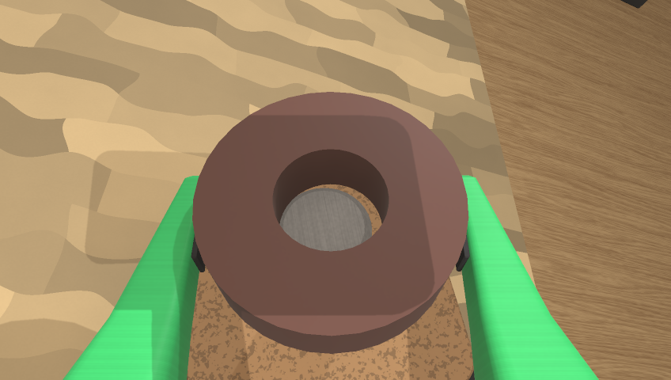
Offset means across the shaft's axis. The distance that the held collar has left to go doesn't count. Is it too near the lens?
Yes

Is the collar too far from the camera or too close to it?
Too close to the camera, by 1.6 mm.

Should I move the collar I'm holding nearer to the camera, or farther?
I should move it farther.

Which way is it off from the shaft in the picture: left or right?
Right

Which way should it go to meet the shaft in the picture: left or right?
Left

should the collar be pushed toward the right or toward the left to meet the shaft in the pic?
toward the left
